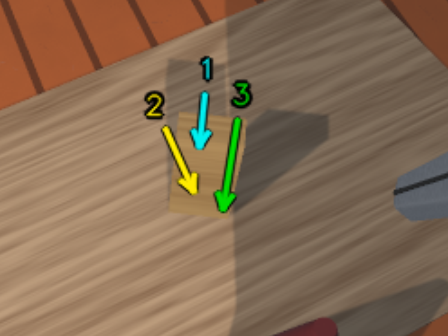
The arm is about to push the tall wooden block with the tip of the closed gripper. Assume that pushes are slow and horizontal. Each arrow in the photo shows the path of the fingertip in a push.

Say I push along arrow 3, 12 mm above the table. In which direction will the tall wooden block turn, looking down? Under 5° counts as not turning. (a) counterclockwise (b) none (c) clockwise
c
